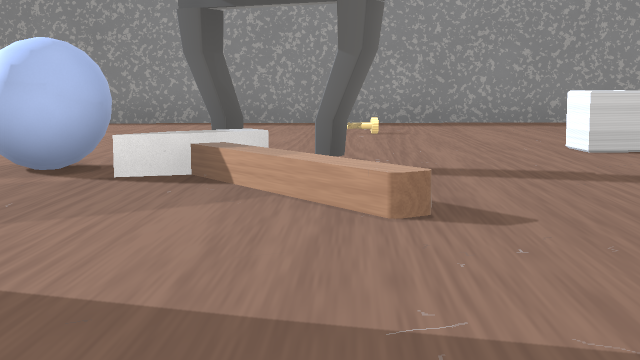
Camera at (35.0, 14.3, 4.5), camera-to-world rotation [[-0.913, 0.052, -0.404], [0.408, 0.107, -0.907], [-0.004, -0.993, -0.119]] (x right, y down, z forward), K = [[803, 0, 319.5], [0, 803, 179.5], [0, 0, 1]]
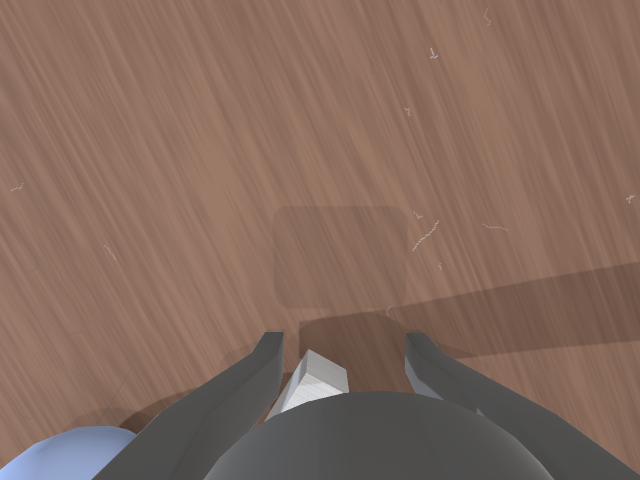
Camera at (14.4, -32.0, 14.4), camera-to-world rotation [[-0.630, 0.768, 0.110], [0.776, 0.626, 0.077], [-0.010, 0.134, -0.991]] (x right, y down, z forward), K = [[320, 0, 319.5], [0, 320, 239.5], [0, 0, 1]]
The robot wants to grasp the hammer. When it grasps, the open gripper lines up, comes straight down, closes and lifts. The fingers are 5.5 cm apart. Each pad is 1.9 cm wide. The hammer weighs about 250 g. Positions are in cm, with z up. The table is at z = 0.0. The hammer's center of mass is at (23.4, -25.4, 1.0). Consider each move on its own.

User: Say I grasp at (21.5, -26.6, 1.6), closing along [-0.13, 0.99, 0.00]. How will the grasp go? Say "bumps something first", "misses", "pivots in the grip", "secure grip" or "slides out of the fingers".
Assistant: secure grip

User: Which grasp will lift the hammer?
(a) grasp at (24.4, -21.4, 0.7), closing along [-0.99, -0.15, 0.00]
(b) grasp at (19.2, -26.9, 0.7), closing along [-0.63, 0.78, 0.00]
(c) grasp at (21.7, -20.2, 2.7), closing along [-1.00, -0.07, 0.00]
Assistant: (a)

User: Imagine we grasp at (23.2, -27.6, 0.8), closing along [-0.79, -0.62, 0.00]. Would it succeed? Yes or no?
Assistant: No

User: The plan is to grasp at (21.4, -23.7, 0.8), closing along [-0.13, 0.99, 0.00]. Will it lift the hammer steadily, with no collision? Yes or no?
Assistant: No

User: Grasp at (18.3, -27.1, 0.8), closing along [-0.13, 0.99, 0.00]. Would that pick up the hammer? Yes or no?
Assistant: No

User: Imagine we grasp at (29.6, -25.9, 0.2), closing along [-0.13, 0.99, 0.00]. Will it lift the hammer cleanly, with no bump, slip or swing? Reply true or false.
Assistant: false
